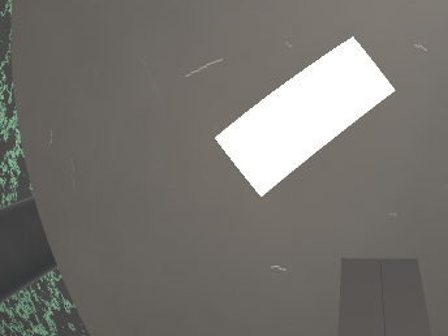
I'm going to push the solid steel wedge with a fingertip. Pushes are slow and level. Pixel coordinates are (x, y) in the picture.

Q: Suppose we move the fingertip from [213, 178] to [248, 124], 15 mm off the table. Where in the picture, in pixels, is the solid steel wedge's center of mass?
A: [292, 125]

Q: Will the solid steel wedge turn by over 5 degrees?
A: Yes.
